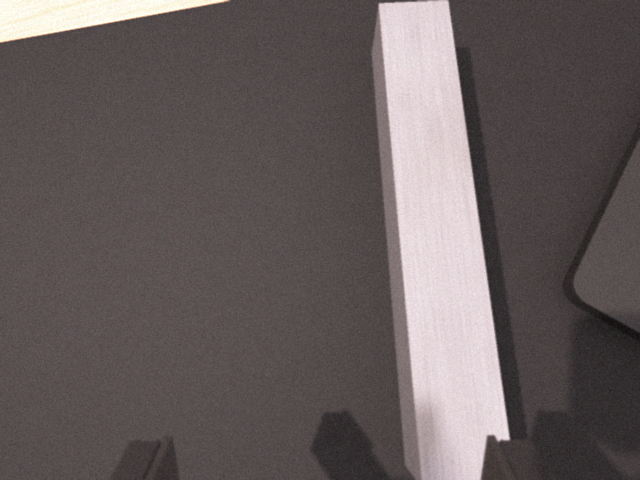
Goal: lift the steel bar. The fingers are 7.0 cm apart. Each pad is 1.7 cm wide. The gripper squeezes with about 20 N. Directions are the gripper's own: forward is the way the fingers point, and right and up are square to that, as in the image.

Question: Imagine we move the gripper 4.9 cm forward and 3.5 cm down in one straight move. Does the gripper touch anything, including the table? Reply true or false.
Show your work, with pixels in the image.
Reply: Path of the gripper's tip: (329, 462) to (328, 425)
Height above the table: 7.1 cm to 1.0 cm
After 3.5 cm, a finger hits the steel bar at (442, 456).
Answer: true

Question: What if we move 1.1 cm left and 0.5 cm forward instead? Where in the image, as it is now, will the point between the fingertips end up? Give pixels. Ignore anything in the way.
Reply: (283, 446)

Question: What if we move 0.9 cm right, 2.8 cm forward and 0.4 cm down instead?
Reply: (359, 395)

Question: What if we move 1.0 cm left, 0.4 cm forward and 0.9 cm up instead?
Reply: (285, 420)

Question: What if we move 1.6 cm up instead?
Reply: (328, 406)

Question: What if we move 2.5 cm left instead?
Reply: (220, 463)
